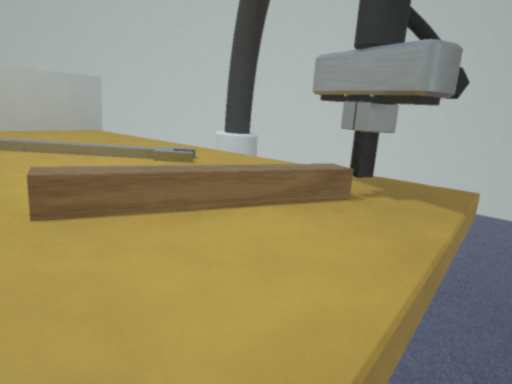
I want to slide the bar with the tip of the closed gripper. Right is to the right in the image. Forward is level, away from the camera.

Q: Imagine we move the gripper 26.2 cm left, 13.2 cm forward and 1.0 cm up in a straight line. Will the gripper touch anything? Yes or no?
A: Yes
